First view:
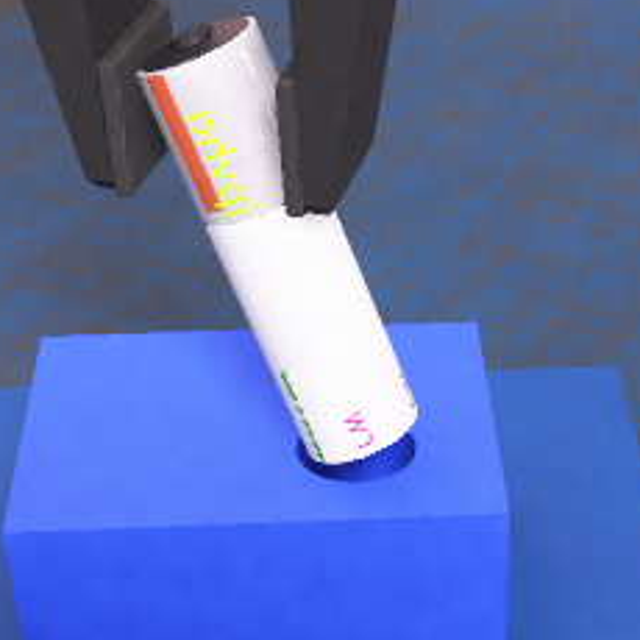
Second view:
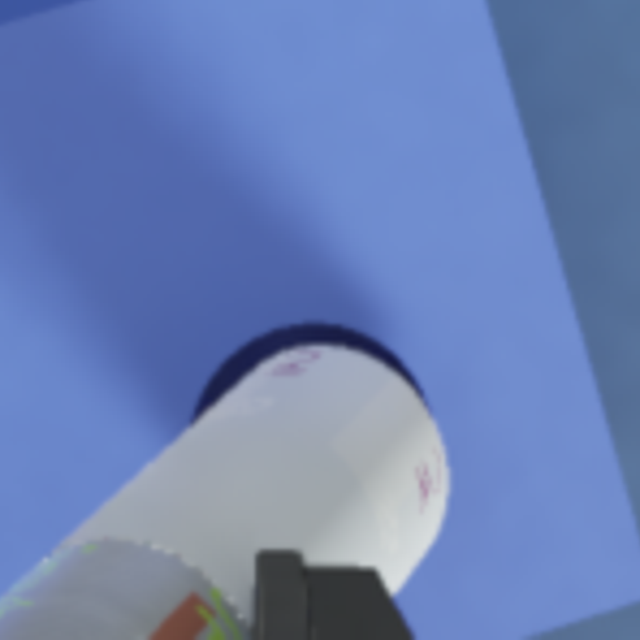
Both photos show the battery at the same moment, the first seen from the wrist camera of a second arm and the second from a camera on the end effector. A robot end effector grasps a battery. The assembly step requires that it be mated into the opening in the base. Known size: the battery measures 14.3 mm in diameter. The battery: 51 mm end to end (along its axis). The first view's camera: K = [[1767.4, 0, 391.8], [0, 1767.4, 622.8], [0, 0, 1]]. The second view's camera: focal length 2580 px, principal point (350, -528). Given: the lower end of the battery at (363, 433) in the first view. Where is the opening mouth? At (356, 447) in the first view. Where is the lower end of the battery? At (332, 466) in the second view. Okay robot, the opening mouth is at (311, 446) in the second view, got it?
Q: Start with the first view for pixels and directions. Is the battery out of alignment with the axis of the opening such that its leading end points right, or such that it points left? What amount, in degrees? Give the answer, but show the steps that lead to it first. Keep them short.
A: Leading end at (363, 433)
50 mm back along its center line: (193, 43)
If it were straight, that would be at (354, 29)
The difference has a component of 163.5 px left
At about 9.44 px/mm, that's 163.5 / 9.44 = 17.3 mm
Its rear end leans asin(17.3 / 50) = 20° that way, so its leading end points right
Answer: 20 deg right

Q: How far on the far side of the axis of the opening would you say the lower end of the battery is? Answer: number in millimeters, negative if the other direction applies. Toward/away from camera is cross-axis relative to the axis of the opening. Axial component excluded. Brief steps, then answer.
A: The first view: leading end at (363, 433), opening at (356, 447)
The second view: leading end at (332, 466), opening at (311, 446)
Let g be the gap along the axis, d the offset away from the first view's camera, and s the offset to the right in the first view
s ≈ 1.0 mm
In the first view it looks 1.8 mm out along the axis: 0.83 g + 0.55 d = 1.8
In the second view it looks 1.3 mm out along the axis: 0.35 g - 0.93 d - 0.1 s = 1.3
Solving: g = 2.5 mm, d = -0.6 mm
Answer: -0.6

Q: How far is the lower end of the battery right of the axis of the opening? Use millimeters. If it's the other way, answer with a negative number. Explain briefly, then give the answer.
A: Leading end at (363, 433), opening at (356, 447)
Gap along the axis ≈ 2.5 mm
Pushed straight in, it lands at (364, 450)
Its miss has a component of 8.2 px right
Scale that way ≈ 8.12 px/mm
Offset = 8.2 / 8.12 = 1.0 mm
Answer: 1.0

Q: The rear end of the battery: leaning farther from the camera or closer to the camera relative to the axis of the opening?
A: farther

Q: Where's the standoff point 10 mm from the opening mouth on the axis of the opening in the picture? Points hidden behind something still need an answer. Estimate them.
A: (354, 377)

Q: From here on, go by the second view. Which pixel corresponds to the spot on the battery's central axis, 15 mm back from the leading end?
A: (247, 560)

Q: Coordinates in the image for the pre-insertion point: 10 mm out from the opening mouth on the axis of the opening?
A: (321, 512)

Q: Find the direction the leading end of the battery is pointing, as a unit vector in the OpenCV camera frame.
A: [0.30, 0.03, 0.95]

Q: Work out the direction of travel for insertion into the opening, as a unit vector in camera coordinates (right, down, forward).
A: [-0.07, 0.01, 1.00]

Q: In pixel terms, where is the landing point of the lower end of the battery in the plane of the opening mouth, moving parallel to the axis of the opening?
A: (330, 450)

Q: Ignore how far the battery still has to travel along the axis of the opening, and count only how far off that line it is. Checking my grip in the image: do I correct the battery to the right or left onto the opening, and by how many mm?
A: Left, 1.1 mm

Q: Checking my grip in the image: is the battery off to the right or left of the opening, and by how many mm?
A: Right, 1.1 mm
